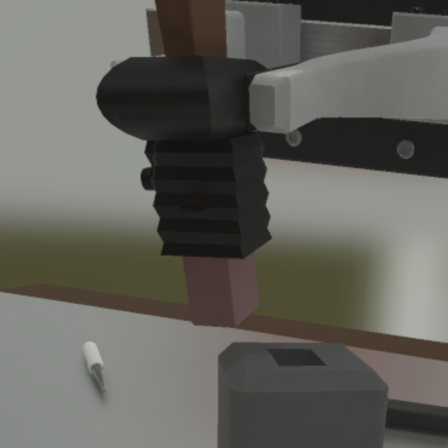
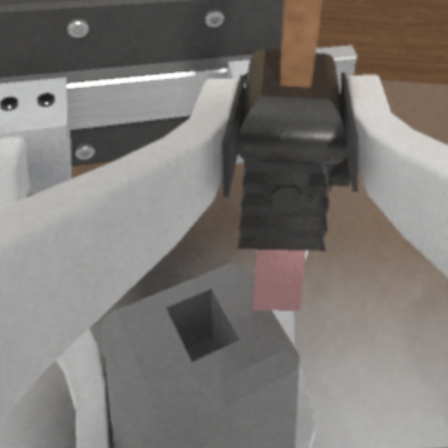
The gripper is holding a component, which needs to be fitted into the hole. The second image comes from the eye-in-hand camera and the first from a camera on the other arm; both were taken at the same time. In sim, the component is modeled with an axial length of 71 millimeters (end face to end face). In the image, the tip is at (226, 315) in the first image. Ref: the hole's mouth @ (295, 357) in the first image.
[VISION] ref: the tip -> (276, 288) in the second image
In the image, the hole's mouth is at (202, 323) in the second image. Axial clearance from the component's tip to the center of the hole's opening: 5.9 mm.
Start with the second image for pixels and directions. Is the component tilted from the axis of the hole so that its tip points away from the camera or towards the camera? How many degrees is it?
Towards, 10.8°
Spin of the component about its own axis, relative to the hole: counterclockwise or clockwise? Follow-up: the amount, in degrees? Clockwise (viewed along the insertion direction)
Clockwise, 28.3°
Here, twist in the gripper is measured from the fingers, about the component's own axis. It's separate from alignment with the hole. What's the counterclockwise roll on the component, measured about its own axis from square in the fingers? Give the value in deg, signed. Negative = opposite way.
0.7
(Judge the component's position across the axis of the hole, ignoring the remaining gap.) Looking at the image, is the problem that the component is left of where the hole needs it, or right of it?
It's right of it.
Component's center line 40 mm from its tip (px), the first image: (195, 34)
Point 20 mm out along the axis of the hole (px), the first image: (301, 233)
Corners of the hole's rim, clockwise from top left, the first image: (266, 348), (310, 349), (327, 365), (278, 366)
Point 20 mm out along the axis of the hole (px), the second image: (199, 228)
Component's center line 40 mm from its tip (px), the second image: (296, 55)
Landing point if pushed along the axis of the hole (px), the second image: (276, 315)
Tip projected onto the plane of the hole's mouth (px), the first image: (226, 350)
